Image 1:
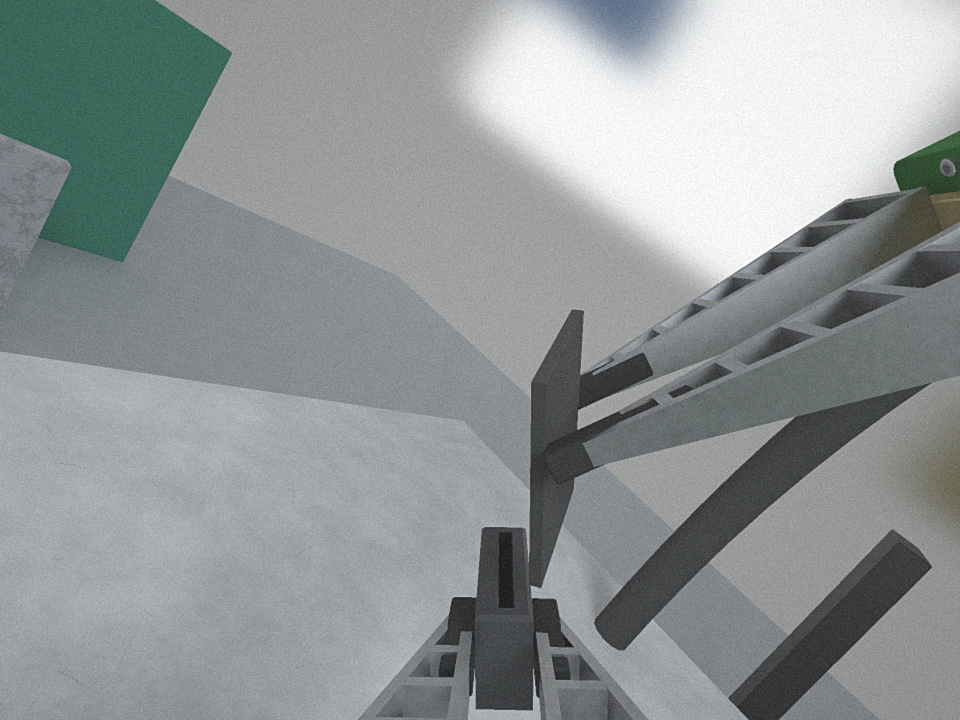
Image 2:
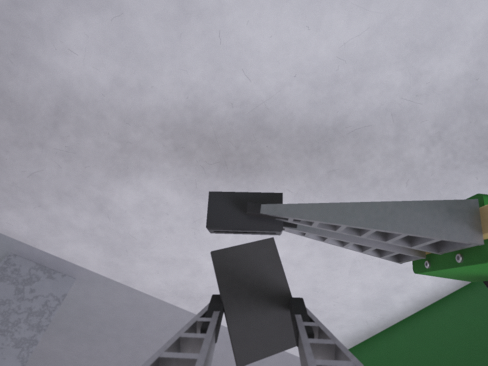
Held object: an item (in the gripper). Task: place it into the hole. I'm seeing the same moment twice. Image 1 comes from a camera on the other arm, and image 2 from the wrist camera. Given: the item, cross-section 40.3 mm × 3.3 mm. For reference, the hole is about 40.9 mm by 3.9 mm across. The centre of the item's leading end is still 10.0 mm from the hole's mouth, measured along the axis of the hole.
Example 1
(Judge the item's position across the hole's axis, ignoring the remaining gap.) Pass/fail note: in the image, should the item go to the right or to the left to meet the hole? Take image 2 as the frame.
To the right

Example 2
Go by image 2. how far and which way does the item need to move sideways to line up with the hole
0.9 mm right

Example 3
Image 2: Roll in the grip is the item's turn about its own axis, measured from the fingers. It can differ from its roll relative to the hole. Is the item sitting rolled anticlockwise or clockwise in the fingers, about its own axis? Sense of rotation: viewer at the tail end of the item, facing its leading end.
Clockwise

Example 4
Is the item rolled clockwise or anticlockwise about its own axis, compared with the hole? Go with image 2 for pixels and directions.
Clockwise

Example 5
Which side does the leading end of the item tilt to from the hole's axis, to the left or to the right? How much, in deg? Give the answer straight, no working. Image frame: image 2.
17.5° left

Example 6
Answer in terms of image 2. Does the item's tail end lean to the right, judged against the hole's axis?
Yes

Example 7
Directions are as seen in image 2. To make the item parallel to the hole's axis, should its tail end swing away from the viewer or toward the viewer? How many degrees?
0.4° away

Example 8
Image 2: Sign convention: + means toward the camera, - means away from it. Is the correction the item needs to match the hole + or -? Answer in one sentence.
The correction is -.
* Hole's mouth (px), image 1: (505, 564)
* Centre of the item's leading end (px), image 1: (553, 532)
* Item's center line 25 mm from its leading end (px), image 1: (556, 462)
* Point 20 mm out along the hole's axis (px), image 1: (505, 499)
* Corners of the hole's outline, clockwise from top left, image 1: (499, 531), (511, 531), (513, 607), (498, 607)
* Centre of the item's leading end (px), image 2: (242, 244)
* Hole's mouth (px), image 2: (244, 232)
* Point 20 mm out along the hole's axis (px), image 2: (243, 263)
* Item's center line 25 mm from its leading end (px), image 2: (254, 286)
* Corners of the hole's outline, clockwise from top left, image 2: (213, 231), (276, 232), (275, 234), (214, 232)
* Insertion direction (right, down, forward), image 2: [0.04, -0.93, 0.36]
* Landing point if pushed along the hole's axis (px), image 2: (243, 228)
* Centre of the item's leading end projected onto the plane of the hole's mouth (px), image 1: (553, 565)
